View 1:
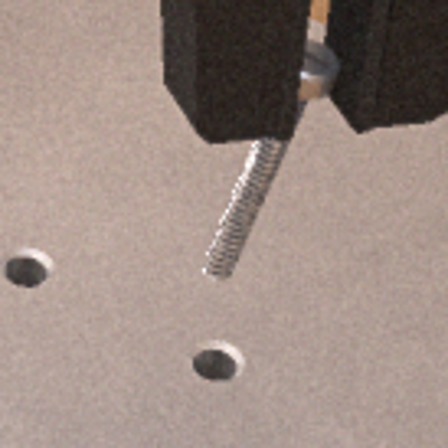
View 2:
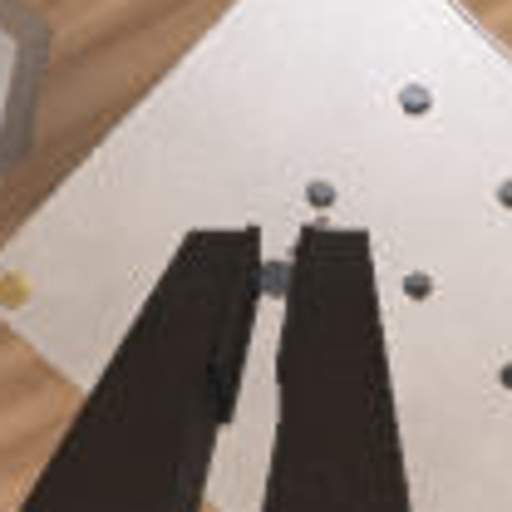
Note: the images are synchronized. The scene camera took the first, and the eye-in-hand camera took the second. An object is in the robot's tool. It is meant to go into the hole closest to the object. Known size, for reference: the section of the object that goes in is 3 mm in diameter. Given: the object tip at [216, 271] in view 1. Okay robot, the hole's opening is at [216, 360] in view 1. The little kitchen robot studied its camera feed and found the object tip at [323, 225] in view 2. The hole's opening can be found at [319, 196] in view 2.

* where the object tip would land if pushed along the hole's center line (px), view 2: [329, 207]
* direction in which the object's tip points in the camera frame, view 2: [0.16, -0.24, 0.96]
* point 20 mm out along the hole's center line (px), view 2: [306, 231]
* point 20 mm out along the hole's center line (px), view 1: [257, 204]
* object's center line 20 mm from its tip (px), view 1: [290, 99]

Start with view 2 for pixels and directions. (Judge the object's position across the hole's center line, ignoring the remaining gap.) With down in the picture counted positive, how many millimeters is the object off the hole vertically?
2 mm

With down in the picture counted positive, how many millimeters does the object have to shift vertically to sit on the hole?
-2 mm

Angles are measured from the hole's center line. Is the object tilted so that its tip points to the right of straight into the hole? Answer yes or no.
yes

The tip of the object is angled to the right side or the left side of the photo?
It is angled to the right side.
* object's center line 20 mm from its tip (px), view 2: [287, 268]
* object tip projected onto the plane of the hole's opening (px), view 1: [196, 349]

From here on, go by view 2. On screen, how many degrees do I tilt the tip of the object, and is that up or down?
2°, down

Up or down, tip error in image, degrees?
Up 2°

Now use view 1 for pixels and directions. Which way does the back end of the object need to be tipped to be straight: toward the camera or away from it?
The back end needs to be tipped toward the camera.

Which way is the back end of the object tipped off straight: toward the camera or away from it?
The back end is tipped away from the camera.
